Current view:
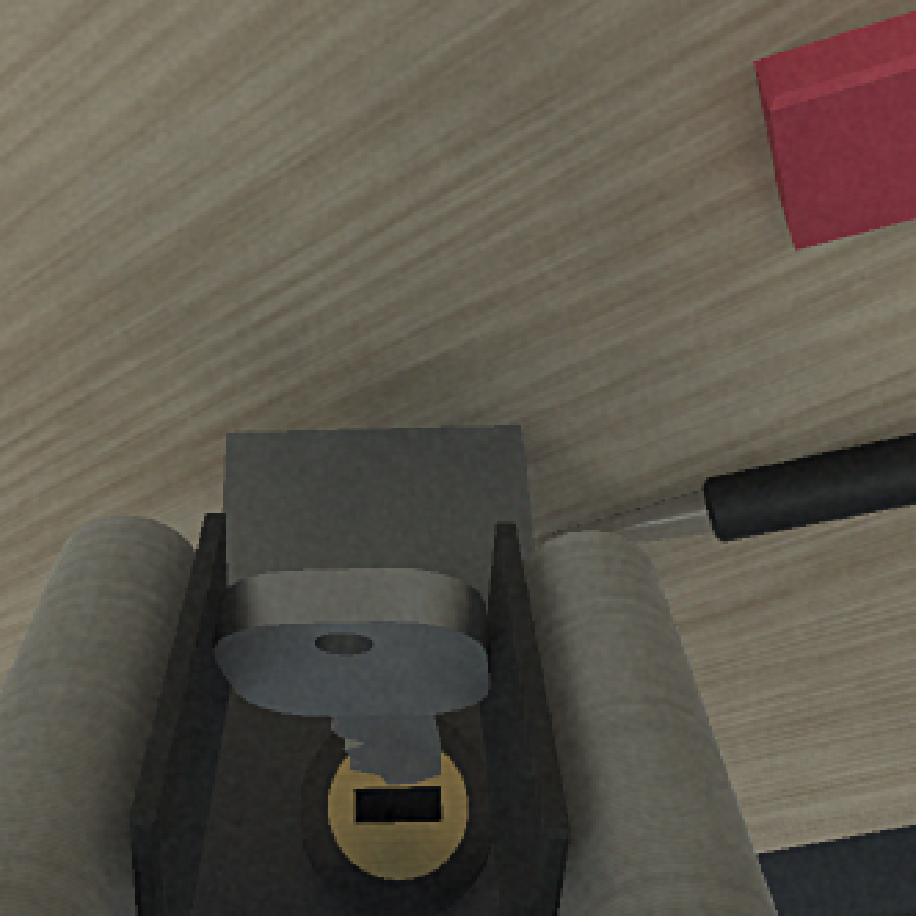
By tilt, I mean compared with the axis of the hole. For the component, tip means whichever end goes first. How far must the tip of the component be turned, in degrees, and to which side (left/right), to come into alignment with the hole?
7 degrees, left
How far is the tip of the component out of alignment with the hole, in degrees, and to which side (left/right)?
7 degrees, right
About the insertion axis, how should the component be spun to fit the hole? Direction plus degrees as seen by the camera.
CCW 3°
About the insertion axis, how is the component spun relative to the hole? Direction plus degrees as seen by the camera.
CW 3°
